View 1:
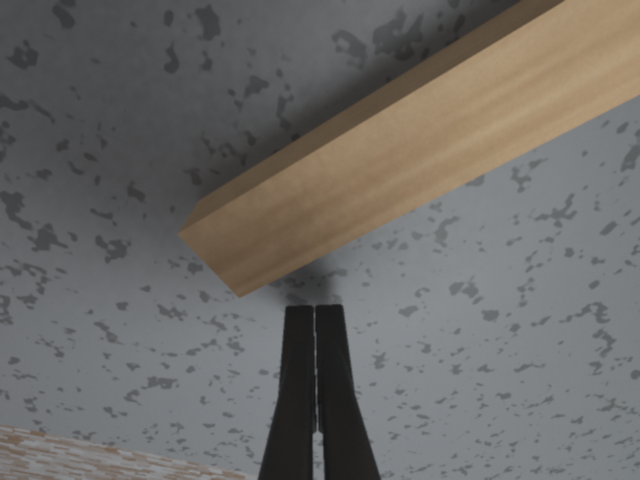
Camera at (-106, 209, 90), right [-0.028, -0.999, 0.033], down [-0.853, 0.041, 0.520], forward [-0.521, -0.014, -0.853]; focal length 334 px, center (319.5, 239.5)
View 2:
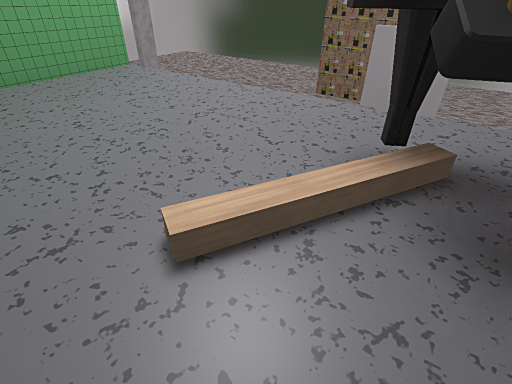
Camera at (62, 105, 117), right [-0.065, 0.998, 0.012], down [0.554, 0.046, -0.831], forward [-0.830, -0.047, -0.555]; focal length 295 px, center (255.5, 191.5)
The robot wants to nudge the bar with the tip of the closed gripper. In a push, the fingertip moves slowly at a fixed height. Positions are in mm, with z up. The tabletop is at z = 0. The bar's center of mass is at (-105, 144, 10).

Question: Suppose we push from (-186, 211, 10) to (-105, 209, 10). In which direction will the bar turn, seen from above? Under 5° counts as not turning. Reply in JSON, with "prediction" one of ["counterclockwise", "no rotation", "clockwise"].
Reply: {"prediction": "clockwise"}
